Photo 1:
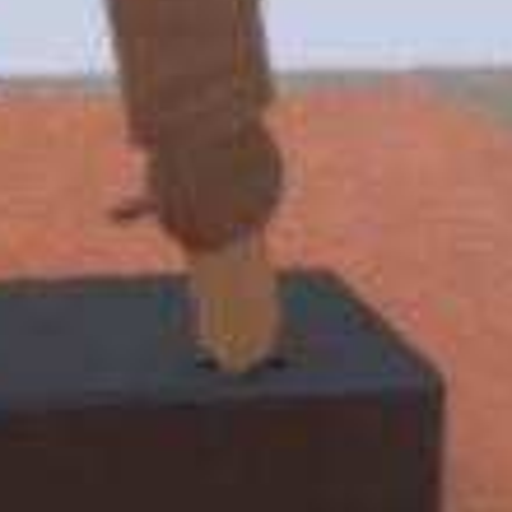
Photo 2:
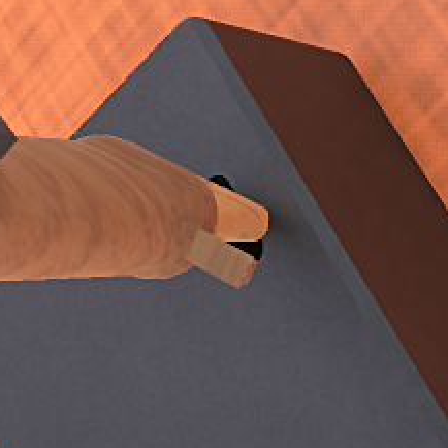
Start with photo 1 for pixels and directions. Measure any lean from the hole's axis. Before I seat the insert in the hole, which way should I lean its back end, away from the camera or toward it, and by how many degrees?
Away from the camera, by 9 degrees.
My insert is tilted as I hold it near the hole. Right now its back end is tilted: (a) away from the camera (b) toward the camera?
b
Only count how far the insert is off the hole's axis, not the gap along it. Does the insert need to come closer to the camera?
No.
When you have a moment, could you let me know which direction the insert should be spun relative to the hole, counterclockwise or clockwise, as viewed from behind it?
Clockwise
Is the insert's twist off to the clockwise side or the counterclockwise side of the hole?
counterclockwise
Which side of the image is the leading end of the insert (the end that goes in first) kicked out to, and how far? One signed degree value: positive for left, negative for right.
-10°
